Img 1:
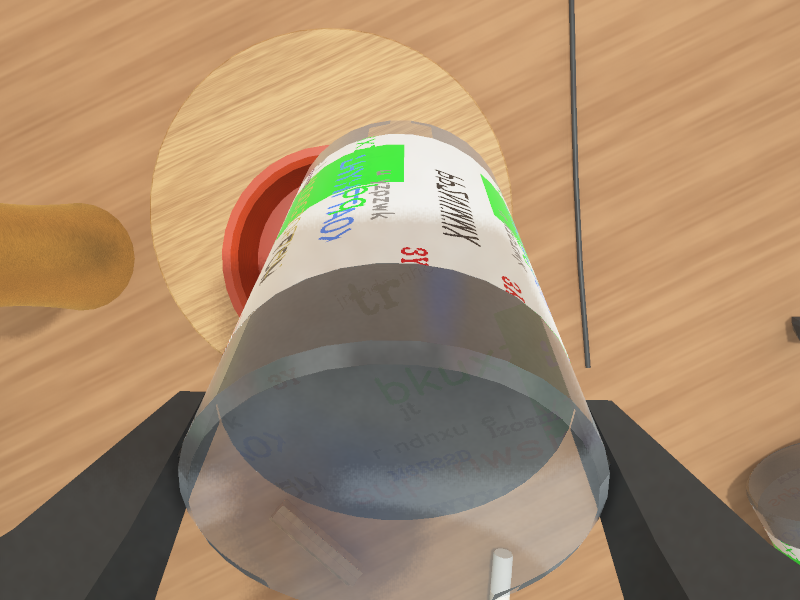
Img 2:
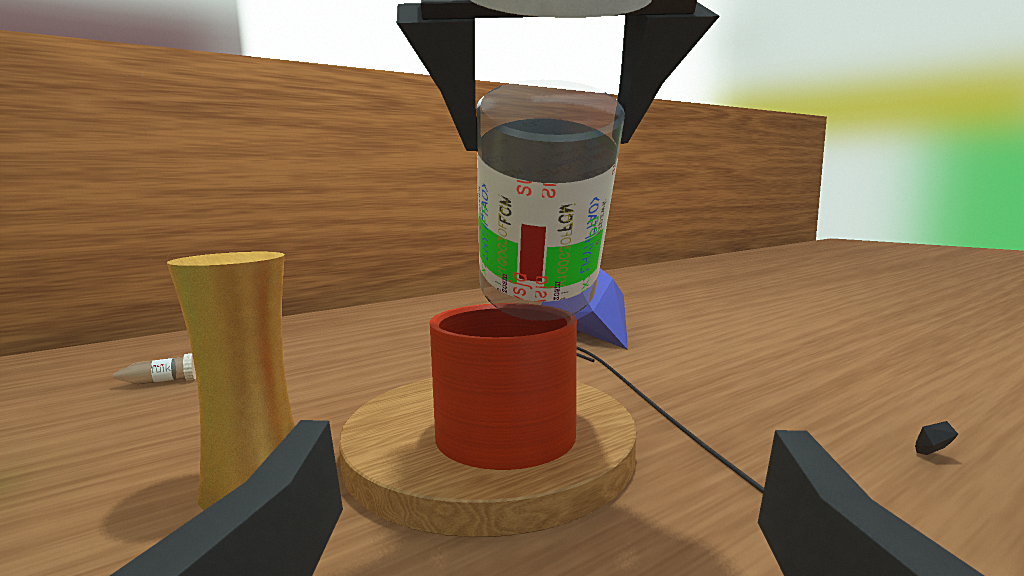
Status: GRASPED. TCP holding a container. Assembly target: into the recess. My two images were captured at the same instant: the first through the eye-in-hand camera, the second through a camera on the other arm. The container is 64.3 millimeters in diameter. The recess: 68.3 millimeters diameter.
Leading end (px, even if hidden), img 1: [399, 223]
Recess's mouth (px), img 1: [336, 260]
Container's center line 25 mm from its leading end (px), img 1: [398, 263]
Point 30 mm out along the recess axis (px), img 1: [326, 259]
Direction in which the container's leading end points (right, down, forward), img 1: [0.01, -0.56, 0.83]
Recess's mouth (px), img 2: [503, 318]
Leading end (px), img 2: [537, 283]
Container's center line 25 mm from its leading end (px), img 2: [540, 246]
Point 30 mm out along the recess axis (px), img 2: [501, 263]
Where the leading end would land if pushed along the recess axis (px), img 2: [537, 311]
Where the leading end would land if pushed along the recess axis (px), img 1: [398, 227]
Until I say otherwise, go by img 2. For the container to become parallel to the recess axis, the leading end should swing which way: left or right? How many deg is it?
Right, 3 deg
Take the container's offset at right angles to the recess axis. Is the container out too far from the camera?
Yes
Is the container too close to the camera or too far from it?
Too far
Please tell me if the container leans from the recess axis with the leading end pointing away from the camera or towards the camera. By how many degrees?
Away, 30 deg
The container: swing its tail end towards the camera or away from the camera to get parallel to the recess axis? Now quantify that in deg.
Away, 30 deg
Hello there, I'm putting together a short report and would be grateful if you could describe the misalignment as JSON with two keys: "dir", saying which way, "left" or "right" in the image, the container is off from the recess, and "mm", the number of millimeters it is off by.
{"dir": "right", "mm": 19.1}
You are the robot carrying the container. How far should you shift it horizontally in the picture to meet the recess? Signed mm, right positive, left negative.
-19.1 mm
